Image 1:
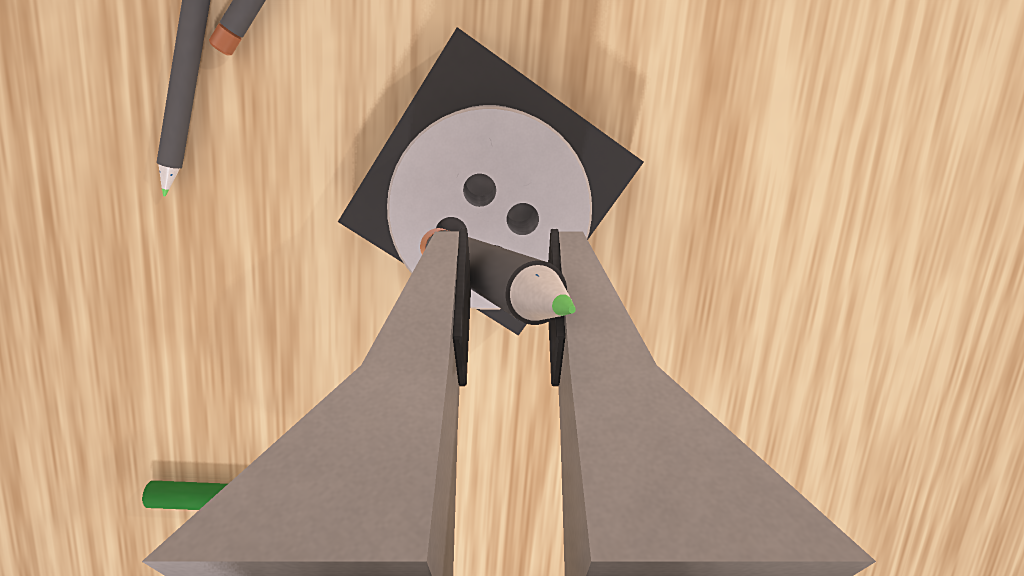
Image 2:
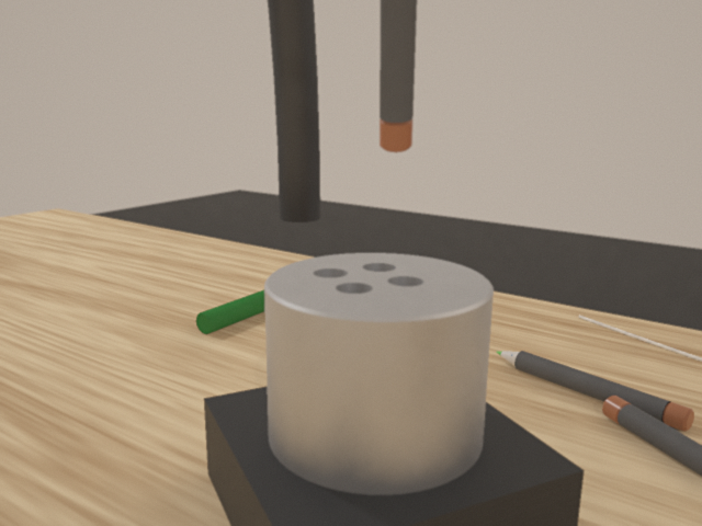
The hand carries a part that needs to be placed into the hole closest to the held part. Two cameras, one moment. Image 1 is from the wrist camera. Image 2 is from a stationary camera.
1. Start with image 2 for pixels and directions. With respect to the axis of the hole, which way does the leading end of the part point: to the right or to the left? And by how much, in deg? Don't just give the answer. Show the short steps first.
Leading end at [395, 147]
30 mm back along its center line: [397, 49]
If it were straight, that would be at [398, 46]
The difference has a component of 1.0 px to the left
At about 3.4 px/mm, that's 1.0 / 3.4 = 0.3 mm
Its tail end leans asin(0.3 / 30) = 1° that way, so its leading end points to the right
Final answer: Right, 1°

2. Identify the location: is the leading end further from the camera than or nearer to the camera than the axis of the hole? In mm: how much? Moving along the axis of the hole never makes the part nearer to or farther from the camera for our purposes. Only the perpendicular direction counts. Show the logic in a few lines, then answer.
Leading end at [395, 147], hole at [379, 267]
Gap along the axis ≈ 39.2 mm
Pushed straight in, it lands at [392, 268]
Its miss has a component of 0.4 px nearer to the camera
Scale that way ≈ 0.81 px/mm
Offset = 0.4 / 0.81 = 0.5 mm
Final answer: Nearer, 0.5 mm

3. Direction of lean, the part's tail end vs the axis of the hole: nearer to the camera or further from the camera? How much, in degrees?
Nearer, 17°
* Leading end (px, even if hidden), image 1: [437, 246]
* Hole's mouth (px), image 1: [451, 233]
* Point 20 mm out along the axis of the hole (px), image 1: [447, 245]
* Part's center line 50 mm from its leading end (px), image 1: [482, 267]
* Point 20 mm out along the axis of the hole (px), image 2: [380, 207]
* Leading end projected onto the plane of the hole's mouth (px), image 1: [446, 220]
